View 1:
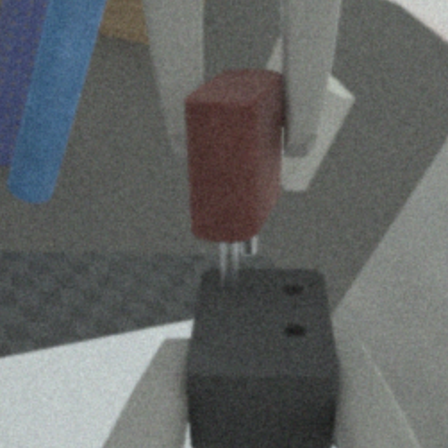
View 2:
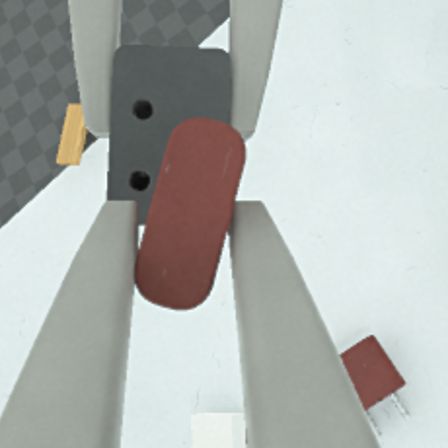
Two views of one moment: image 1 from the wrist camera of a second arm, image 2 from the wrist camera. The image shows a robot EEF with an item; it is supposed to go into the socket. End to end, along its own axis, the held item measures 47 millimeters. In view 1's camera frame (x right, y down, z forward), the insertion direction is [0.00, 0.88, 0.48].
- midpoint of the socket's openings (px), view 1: (292, 308)
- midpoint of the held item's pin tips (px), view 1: (239, 268)
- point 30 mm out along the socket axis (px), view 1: (296, 186)
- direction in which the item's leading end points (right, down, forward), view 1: [0.00, 0.88, 0.48]
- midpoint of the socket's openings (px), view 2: (141, 144)
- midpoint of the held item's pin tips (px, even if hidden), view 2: (188, 221)
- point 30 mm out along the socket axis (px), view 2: (133, 126)
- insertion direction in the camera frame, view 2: [-0.01, 0.12, 0.99]
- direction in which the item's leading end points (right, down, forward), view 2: [-0.01, 0.12, 0.99]
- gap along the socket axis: 0.5 mm
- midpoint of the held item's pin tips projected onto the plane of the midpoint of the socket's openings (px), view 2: (188, 221)
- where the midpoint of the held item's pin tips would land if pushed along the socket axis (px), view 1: (239, 270)
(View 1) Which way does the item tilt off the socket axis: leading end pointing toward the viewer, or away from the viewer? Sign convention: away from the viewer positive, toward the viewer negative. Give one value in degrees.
0
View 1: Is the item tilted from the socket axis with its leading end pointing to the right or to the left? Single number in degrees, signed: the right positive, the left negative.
0
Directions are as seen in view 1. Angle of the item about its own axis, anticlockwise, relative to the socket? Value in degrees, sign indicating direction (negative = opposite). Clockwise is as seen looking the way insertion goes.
-13
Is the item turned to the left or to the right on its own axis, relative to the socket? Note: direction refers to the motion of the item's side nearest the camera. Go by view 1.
left
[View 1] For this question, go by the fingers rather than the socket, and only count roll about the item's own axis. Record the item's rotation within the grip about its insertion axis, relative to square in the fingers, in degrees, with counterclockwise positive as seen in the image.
-15°
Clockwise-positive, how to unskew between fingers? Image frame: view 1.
-15°
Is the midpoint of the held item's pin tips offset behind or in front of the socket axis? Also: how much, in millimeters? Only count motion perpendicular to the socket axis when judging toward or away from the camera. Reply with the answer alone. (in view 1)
19.6 mm behind
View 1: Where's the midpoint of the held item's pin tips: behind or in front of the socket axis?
behind
